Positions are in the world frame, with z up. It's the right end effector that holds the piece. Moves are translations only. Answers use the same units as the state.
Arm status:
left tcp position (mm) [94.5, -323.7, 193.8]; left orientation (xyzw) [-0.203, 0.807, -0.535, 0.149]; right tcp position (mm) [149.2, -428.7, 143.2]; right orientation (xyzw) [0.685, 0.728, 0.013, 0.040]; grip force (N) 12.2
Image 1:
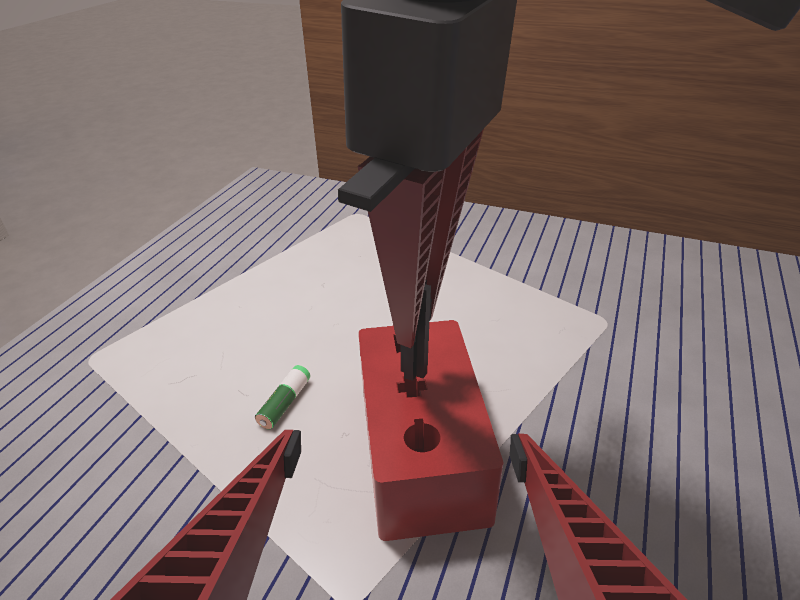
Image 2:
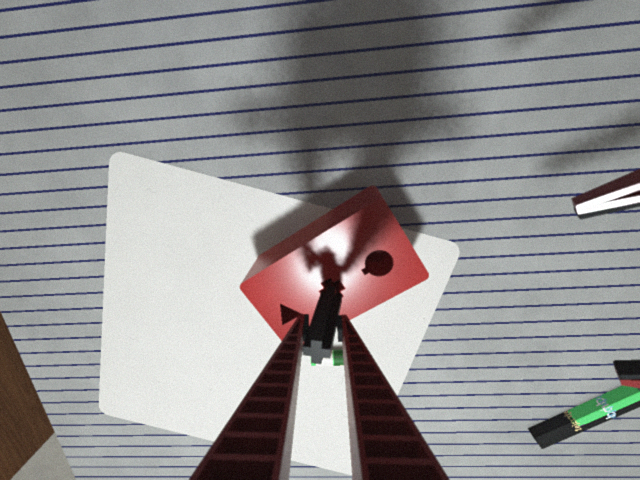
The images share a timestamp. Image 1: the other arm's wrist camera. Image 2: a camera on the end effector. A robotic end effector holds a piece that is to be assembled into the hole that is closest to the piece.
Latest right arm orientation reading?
[0.685, 0.728, 0.013, 0.040]
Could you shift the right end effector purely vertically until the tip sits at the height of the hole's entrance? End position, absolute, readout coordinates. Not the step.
[149.2, -428.7, 131.6]
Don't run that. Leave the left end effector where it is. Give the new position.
[94.5, -323.7, 193.8]
